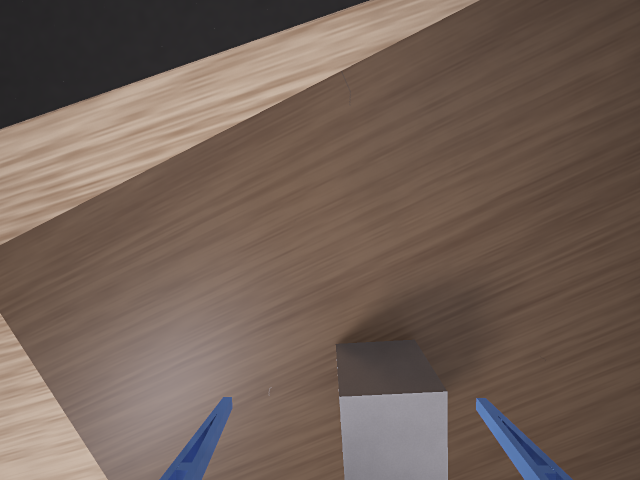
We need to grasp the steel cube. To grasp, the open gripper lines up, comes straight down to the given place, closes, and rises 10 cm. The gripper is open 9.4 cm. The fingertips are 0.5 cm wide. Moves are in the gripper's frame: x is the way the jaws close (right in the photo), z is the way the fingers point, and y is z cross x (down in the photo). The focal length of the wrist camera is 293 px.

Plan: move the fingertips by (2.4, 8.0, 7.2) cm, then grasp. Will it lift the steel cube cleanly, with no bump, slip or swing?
No.

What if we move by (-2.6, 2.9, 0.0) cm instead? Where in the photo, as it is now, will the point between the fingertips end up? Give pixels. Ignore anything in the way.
(288, 468)

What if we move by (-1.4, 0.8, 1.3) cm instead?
(318, 398)
